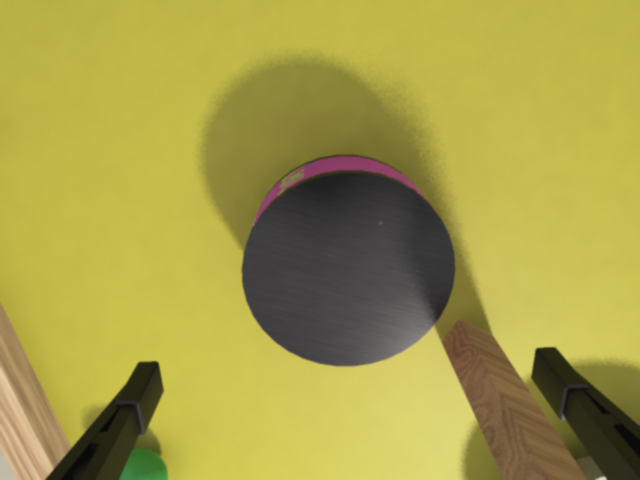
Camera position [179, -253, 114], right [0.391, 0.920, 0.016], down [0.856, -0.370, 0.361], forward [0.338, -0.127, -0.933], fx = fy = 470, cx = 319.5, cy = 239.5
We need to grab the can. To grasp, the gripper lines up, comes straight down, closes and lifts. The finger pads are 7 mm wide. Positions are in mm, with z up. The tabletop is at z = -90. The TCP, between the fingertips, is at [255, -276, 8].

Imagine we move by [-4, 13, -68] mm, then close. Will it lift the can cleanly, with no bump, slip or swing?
Yes

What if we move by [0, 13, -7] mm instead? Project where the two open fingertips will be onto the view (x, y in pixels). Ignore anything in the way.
[208, 345] and [565, 332]

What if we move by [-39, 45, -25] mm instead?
[259, 160] and [615, 148]
